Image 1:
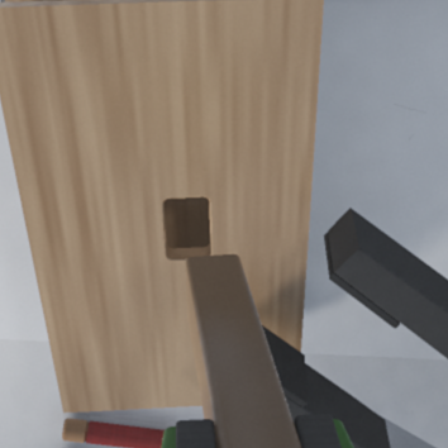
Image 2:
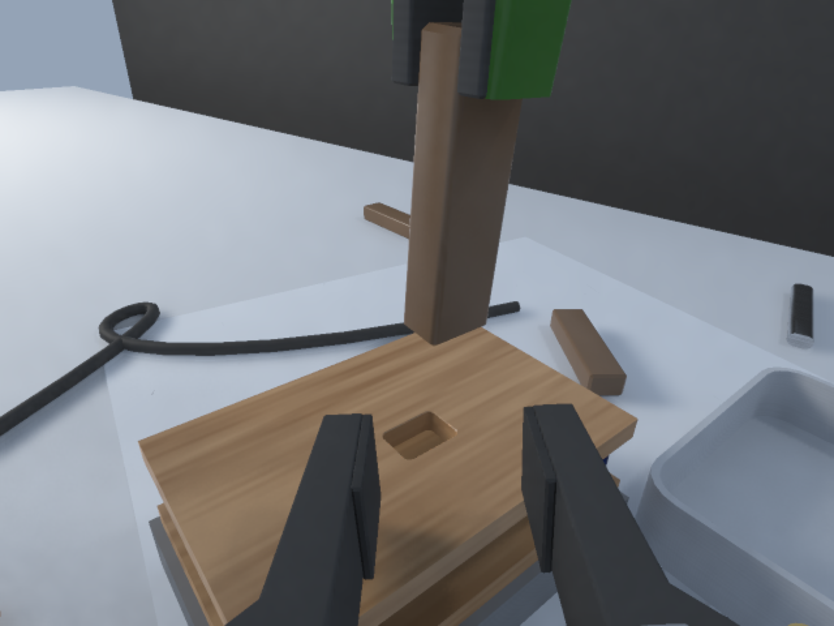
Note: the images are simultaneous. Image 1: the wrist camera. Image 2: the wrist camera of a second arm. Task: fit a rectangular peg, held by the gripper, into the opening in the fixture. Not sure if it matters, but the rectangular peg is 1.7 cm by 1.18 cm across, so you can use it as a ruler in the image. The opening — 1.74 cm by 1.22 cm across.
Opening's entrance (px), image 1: (187, 229)
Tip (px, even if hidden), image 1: (212, 287)
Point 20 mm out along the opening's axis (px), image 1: (189, 265)
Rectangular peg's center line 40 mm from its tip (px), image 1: (240, 403)
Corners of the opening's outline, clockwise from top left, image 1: (162, 199), (210, 197), (211, 258), (166, 260)
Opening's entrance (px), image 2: (420, 433)
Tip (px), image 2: (444, 326)
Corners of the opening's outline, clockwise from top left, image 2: (380, 434), (430, 409), (459, 432), (408, 461)
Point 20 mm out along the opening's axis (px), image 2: (422, 372)
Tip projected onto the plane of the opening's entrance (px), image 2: (438, 440)
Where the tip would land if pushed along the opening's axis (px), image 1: (206, 221)
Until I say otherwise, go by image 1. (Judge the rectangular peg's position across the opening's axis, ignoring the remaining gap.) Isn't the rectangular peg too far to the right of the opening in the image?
Yes
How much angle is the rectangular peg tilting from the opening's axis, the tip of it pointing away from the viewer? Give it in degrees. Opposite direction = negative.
0
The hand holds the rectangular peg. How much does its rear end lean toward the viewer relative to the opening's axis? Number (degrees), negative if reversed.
0
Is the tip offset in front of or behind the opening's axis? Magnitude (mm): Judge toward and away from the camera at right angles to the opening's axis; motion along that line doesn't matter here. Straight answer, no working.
In front, 2 mm
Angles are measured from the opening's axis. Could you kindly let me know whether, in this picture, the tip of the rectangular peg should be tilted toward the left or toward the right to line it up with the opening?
The tip should be tilted toward the right.
